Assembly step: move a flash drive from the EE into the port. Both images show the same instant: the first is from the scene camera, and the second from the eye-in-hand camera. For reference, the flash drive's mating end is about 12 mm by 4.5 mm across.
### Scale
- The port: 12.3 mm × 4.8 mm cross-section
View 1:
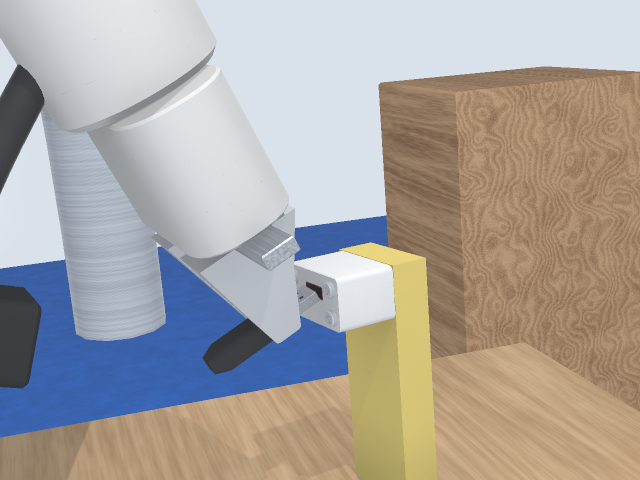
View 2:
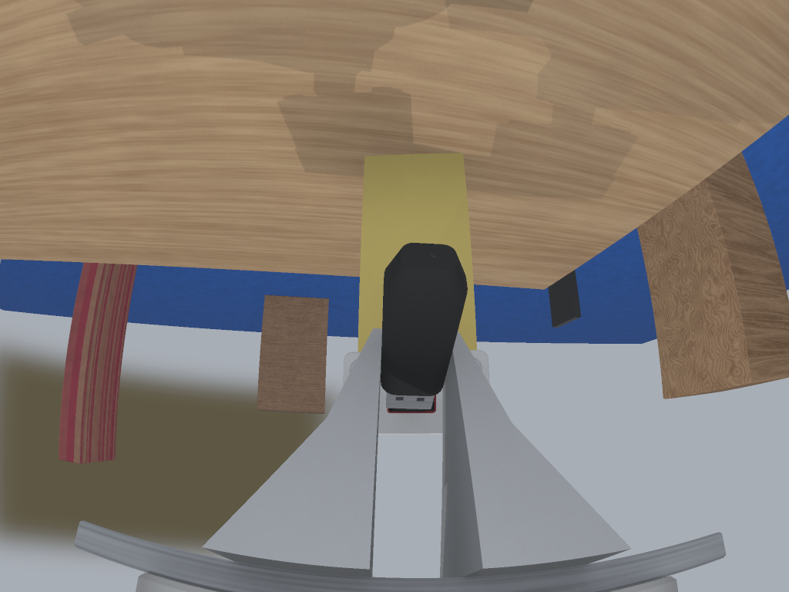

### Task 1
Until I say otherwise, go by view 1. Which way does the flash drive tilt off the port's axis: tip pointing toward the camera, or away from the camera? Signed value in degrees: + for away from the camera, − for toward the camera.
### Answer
-14
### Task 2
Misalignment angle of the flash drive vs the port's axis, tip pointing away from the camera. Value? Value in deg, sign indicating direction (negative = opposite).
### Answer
-14
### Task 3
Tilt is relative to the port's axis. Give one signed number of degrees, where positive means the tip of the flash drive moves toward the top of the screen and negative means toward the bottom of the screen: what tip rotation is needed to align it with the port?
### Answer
-21
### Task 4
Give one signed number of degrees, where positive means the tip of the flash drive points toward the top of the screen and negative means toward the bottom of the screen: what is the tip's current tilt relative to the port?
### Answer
21
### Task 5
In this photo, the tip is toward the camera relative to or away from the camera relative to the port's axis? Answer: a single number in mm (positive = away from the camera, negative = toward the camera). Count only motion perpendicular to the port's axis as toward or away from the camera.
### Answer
-0.7
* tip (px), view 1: (312, 292)
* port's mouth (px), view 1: (314, 290)
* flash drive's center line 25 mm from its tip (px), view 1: (263, 327)
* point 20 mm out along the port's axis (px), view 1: (271, 300)
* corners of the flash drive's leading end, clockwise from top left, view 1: (303, 284), (315, 291), (320, 300), (308, 292)
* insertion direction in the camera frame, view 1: [0.85, -0.18, 0.49]
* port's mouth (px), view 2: (411, 402)
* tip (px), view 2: (408, 401)
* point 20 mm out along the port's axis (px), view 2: (408, 397)
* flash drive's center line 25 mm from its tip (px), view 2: (416, 347)
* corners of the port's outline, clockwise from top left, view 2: (388, 394), (434, 393), (434, 411), (388, 411)
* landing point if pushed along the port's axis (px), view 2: (408, 402)
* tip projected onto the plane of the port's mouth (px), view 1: (315, 291)
